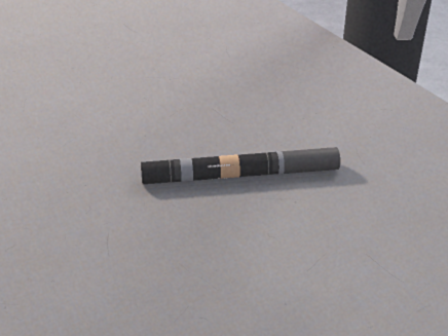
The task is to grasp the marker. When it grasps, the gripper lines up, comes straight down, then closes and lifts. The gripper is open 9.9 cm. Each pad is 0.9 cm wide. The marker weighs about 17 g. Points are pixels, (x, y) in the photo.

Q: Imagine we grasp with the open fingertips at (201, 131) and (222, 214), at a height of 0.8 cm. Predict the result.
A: It's held firmly, and lifts cleanly.
